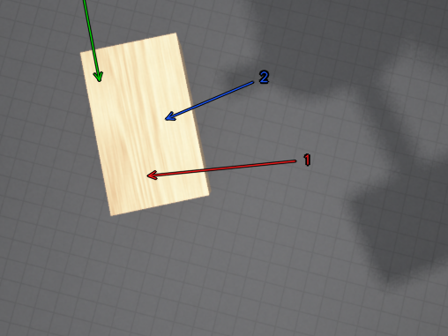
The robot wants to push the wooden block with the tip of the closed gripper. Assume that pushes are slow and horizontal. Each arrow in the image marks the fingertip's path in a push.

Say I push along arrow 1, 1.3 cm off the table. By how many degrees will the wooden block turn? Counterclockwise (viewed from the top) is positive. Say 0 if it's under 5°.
-36

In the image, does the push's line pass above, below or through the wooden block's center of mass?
Below it

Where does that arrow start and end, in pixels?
From [295, 161] to [148, 175]
